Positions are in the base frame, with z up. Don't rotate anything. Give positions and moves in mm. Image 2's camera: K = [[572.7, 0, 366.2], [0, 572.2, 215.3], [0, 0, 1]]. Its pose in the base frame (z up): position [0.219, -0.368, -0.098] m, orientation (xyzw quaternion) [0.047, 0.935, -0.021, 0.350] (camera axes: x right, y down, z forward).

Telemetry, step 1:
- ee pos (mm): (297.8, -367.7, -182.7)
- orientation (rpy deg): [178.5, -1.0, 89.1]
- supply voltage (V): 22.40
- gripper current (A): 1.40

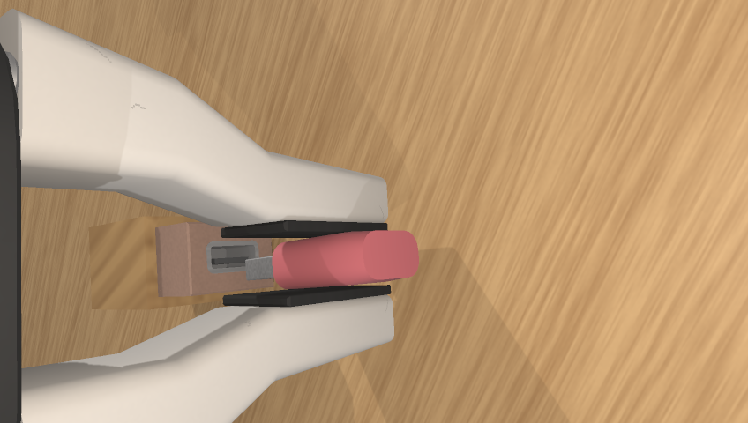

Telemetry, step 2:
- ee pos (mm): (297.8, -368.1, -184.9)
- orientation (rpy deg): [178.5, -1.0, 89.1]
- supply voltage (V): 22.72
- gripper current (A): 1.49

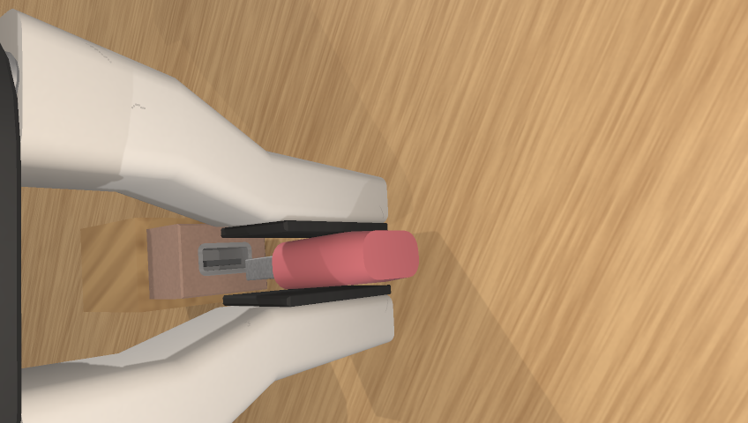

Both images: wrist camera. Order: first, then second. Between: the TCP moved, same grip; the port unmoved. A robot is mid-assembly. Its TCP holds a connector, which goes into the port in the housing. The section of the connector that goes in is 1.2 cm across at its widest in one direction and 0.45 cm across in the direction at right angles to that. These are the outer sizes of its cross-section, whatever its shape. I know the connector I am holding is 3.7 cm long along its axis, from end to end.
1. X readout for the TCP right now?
297.8 mm

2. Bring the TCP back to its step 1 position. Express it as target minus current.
(0.0, 0.4, 2.2)

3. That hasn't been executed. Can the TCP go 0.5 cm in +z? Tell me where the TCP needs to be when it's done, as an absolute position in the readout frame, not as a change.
(297.8, -368.1, -179.9)

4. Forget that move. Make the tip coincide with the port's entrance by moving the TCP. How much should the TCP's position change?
(13.7, -3.1, 1.1)
